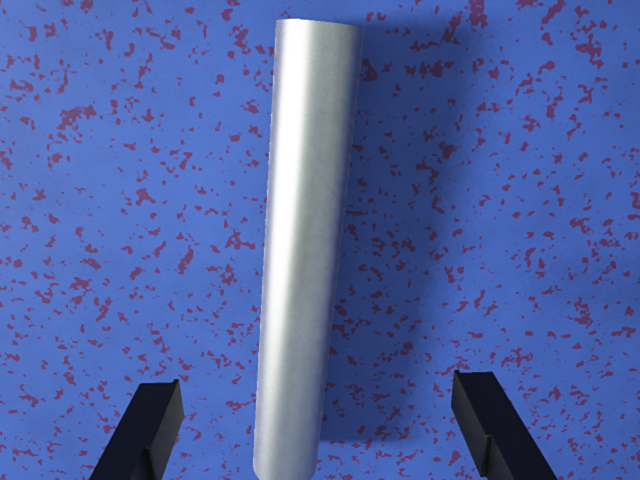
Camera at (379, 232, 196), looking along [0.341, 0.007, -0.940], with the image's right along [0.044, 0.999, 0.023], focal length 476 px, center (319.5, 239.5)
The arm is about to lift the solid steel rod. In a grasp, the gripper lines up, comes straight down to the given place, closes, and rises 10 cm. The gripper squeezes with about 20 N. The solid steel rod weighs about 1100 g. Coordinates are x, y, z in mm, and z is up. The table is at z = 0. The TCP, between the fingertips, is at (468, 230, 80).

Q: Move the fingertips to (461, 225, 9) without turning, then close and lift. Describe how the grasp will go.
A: It's held firmly, and lifts cleanly.

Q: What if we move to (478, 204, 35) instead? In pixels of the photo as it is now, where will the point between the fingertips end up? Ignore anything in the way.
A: (250, 343)
